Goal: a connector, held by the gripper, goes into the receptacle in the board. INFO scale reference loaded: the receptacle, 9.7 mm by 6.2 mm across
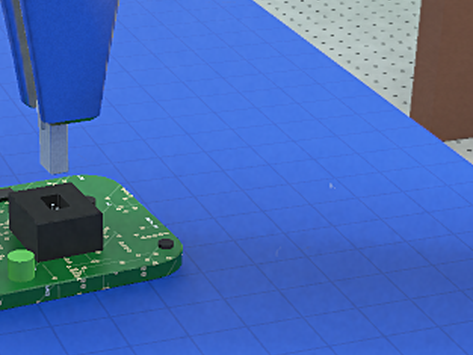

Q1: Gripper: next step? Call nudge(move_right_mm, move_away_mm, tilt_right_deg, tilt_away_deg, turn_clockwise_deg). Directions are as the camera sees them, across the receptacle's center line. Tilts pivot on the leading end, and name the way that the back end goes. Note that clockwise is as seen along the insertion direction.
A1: nudge(0.0, 0.0, 0, 0, 0)
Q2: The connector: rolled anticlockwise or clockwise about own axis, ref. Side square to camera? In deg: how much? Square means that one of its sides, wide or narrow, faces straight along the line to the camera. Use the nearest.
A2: Anticlockwise, 21°
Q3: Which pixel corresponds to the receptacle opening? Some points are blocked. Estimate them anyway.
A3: (54, 201)
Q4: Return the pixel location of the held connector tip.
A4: (54, 168)
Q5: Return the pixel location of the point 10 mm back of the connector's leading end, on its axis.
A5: (53, 135)
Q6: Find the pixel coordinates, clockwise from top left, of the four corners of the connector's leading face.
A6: (39, 163), (57, 161), (69, 172), (51, 175)
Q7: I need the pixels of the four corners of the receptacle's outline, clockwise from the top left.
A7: (38, 197), (58, 193), (71, 206), (51, 210)
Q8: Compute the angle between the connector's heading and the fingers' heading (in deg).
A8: 0°
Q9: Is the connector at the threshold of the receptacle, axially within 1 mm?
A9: No
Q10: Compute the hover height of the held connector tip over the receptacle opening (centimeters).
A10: 1.06 cm
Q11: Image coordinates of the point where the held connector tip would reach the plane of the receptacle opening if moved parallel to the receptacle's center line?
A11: (54, 201)
